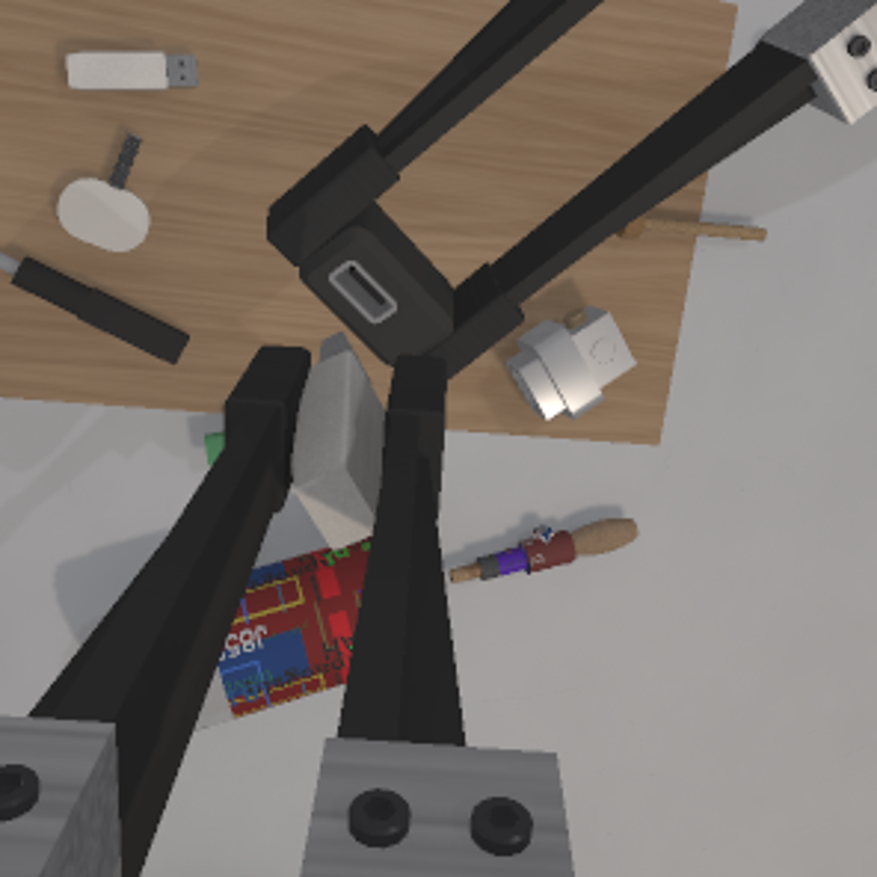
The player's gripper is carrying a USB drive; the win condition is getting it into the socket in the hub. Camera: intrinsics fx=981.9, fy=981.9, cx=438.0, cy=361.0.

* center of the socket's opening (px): (363, 292)
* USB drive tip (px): (346, 361)
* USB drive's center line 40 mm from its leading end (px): (340, 476)
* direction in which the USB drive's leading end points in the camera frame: [-0.06, -0.43, 0.90]
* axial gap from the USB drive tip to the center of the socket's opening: 17.0 mm
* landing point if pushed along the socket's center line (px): (354, 313)
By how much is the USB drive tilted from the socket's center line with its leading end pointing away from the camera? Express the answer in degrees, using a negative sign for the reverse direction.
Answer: +9.4
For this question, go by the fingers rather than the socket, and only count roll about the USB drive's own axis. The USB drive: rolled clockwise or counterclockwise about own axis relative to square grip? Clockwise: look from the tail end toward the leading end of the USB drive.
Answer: counterclockwise
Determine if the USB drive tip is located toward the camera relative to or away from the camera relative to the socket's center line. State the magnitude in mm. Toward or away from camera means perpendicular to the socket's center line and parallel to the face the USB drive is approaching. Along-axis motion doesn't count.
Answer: away, 5.2 mm
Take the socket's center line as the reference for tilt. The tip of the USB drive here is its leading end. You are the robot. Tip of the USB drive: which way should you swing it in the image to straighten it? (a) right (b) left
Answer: a
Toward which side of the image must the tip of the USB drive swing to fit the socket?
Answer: Right
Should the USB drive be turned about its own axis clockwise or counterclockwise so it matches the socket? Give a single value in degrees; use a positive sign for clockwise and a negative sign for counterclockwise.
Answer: -14.2
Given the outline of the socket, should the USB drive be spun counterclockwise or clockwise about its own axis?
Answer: counterclockwise
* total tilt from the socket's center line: 9.7°
